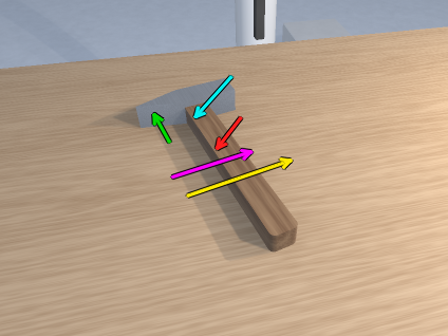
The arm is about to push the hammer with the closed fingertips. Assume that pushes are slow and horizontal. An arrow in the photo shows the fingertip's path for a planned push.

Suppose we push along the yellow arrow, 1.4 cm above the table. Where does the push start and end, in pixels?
From [188, 195] to [290, 160]

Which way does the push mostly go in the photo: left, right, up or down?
right

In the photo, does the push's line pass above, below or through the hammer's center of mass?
Below it

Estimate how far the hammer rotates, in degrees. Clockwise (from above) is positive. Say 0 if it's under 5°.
-28
